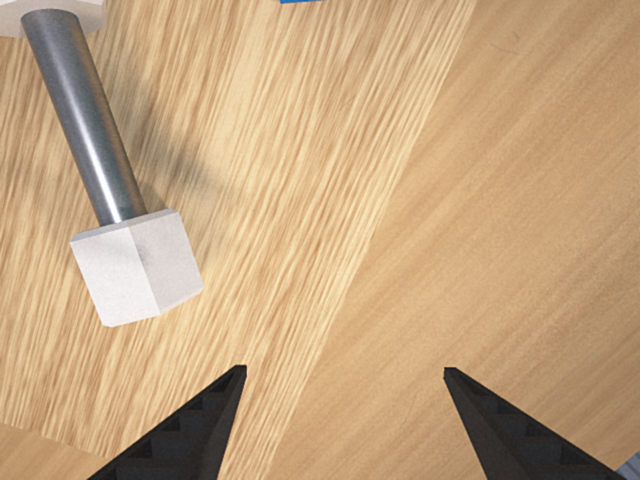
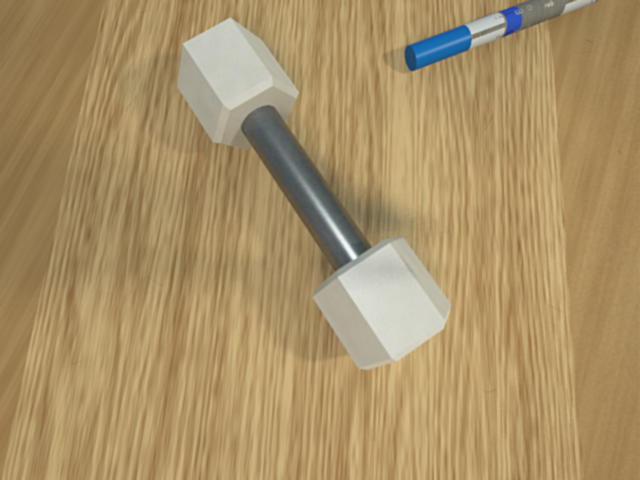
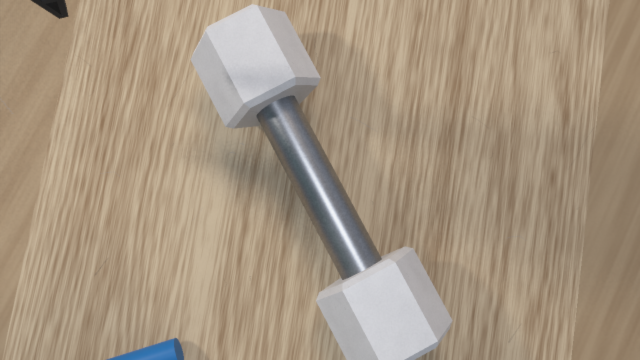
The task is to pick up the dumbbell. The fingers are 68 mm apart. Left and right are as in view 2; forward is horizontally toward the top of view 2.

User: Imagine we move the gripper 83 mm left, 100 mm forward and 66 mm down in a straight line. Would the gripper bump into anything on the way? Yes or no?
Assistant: No
